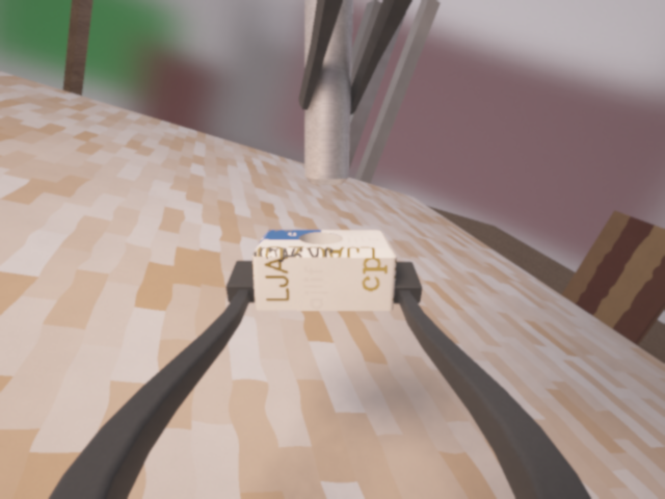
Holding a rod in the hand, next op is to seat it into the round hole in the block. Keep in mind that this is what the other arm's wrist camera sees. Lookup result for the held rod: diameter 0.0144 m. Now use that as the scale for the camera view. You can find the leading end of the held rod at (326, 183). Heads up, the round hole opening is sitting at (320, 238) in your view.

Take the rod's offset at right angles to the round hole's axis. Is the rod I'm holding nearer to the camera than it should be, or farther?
It's farther than it should be.

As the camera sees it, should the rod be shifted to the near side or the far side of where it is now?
the near side

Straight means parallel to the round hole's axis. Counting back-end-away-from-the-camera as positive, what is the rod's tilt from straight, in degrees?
4 degrees

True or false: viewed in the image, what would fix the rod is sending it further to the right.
False

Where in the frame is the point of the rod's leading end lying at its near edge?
(326, 185)

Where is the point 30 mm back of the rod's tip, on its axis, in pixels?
(328, 87)

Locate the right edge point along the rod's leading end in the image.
(342, 183)

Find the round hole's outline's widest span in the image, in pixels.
44 px

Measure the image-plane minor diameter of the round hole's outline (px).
12 px

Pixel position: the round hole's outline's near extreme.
(320, 244)

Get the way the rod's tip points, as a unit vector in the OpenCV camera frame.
[-0.02, 0.97, 0.25]

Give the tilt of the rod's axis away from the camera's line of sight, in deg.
86°

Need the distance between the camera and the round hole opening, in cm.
13.0 cm

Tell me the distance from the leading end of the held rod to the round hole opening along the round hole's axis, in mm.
18.1 mm

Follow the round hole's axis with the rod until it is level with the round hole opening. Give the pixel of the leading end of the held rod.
(326, 236)
